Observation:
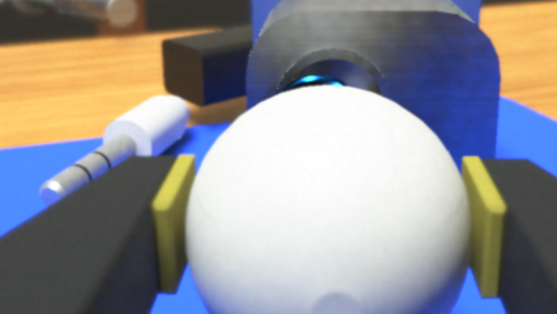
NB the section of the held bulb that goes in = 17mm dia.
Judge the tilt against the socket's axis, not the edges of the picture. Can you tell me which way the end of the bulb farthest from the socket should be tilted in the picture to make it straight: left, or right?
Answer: Left

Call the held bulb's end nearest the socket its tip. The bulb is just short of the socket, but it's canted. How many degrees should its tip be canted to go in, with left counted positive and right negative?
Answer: -3°

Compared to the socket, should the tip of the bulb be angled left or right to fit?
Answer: Right.

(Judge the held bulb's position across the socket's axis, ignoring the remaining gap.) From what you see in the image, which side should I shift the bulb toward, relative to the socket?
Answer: The right
